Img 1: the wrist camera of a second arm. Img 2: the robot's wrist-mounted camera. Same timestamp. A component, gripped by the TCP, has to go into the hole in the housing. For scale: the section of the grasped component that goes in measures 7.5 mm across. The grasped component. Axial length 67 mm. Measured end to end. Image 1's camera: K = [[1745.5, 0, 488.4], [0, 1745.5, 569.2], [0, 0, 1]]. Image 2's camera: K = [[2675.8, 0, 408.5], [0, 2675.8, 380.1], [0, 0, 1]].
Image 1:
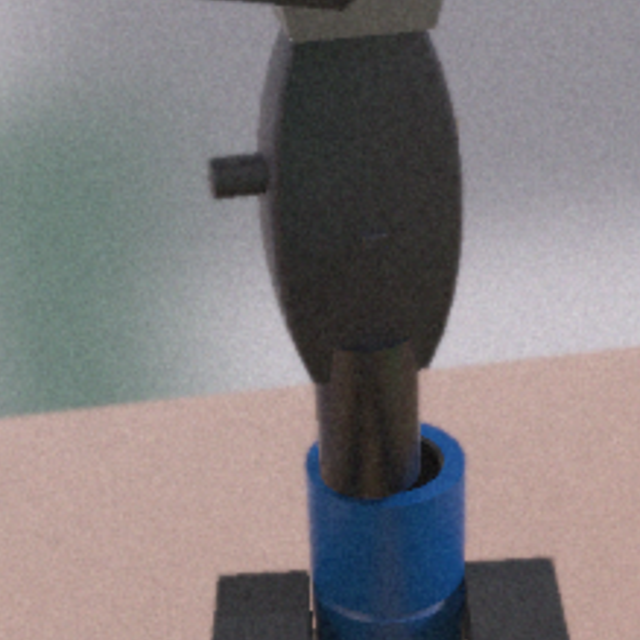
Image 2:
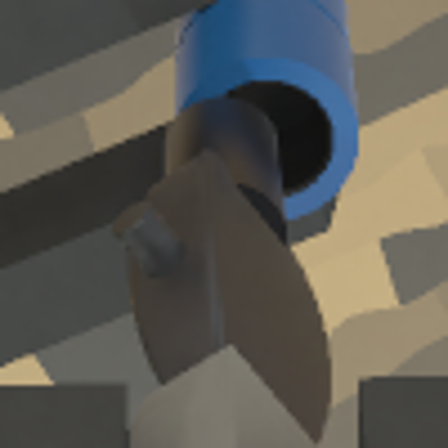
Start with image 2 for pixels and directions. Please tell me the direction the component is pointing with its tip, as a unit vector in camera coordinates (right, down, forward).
[-0.09, -0.53, 0.84]

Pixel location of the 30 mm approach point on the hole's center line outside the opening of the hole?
[276, 390]

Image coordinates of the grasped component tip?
[221, 146]

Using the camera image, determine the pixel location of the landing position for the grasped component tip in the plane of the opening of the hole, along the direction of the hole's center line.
[221, 140]

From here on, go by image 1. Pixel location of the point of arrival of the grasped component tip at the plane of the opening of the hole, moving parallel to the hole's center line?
[370, 481]

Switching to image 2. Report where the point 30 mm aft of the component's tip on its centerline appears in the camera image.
[235, 392]

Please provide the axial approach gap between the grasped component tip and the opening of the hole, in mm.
0.8 mm

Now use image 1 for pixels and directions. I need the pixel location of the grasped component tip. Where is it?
[370, 472]

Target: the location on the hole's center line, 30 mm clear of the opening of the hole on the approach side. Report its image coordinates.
[375, 77]

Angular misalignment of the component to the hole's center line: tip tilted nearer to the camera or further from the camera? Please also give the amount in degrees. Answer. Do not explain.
Nearer, 1 degree

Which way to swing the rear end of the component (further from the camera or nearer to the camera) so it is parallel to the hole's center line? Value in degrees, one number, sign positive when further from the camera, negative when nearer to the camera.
-1

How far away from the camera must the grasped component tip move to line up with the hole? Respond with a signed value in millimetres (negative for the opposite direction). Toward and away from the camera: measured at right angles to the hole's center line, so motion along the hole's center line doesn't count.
2.8

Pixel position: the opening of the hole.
[385, 460]

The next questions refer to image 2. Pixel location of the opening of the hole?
[266, 140]

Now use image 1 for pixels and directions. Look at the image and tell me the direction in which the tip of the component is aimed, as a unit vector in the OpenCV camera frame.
[-0.01, 0.81, 0.58]

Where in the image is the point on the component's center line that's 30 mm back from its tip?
[355, 77]

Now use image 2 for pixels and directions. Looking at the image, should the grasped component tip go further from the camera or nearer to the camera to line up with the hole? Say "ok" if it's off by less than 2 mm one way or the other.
ok
